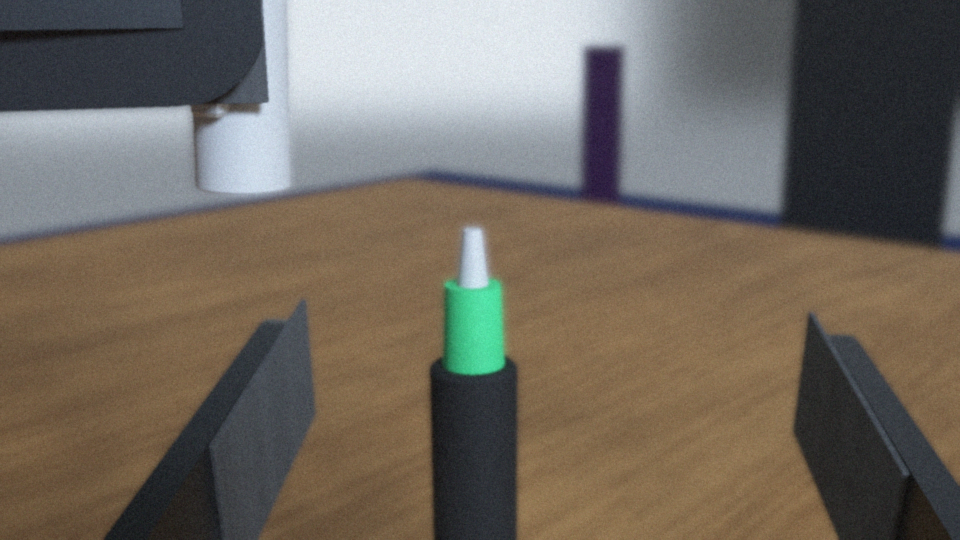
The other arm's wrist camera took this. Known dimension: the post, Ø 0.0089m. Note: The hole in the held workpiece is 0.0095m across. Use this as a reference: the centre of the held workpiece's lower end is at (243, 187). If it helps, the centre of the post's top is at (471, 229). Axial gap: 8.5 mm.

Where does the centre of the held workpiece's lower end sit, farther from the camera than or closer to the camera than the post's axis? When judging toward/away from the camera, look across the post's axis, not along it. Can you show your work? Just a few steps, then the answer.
Bottom at (243, 187), post at (471, 229)
Gap along the axis ≈ 8.5 mm
Pushed straight on, it lands at (248, 255)
Its miss has a component of 18.0 px closer to the camera
Scale that way ≈ 1.62 px/mm
Offset = 18.0 / 1.62 = 11.1 mm
=> closer

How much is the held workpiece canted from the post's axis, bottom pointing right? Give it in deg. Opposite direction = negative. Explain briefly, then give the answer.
Bottom at (243, 187)
10 mm back along its center line: (241, 104)
If it were straight, that would be at (237, 104)
The difference has a component of 3.4 px right
At about 8.54 px/mm, that's 3.4 / 8.54 = 0.4 mm
Its top leans asin(0.4 / 10) = 2° that way, so its bottom points left
=> -2

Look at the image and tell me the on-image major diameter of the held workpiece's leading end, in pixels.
96 px

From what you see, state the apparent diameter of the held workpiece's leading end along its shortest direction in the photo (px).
15 px

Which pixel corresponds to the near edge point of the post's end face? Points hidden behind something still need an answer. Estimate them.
(473, 231)

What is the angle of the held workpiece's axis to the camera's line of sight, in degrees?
81°

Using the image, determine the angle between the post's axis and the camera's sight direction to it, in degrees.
78°
